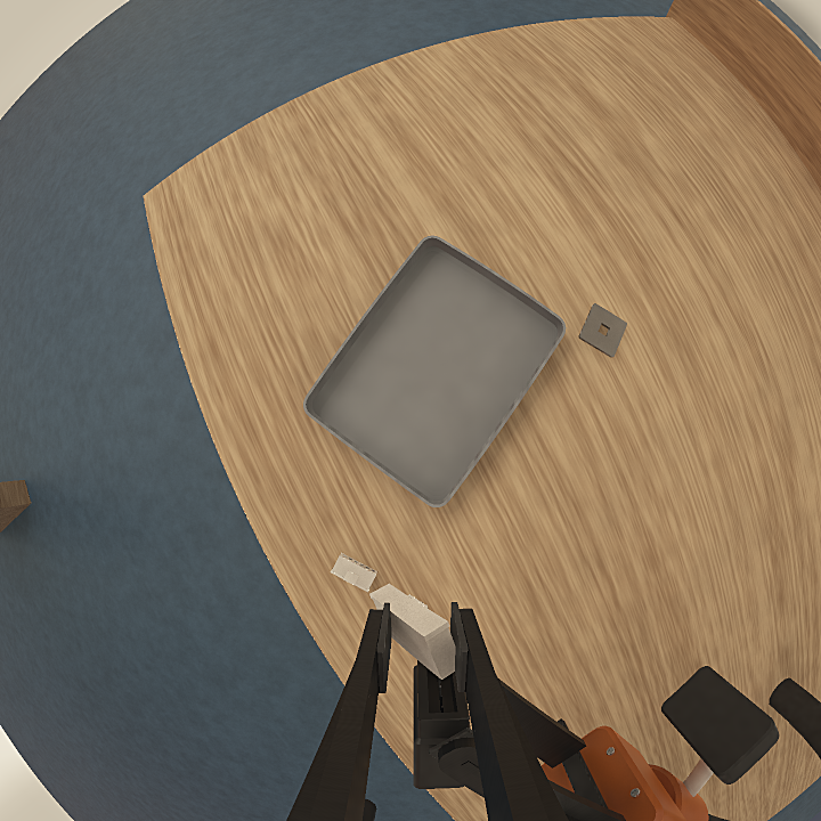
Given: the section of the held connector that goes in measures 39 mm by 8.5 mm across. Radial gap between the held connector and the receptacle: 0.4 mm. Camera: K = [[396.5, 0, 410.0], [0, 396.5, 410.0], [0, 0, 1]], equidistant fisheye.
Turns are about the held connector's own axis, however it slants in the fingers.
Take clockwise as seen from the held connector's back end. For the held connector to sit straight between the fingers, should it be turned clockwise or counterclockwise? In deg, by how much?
clockwise, 31°
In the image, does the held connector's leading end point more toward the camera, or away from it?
away
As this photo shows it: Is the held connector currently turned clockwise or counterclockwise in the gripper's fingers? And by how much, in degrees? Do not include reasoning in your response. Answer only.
counterclockwise, 31°
